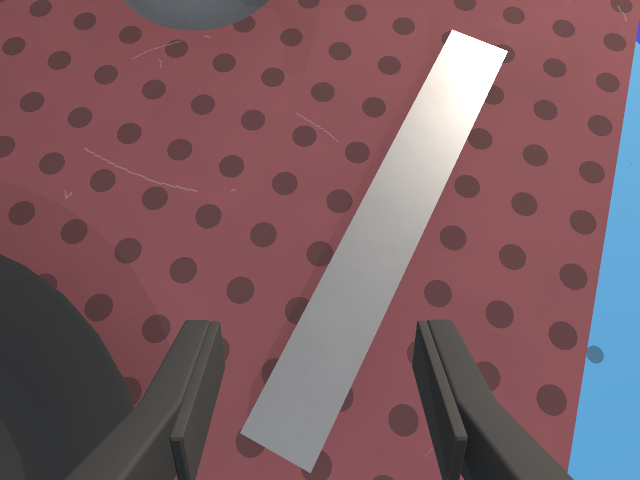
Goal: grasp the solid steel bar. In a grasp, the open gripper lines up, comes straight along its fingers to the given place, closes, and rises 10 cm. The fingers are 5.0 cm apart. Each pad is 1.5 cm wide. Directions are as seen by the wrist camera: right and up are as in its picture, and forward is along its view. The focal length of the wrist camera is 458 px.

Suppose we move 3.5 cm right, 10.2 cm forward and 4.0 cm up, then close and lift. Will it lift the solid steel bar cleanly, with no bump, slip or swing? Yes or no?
No

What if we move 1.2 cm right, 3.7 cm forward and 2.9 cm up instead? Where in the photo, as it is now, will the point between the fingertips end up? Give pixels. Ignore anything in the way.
(354, 235)

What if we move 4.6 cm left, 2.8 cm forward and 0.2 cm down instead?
(174, 329)
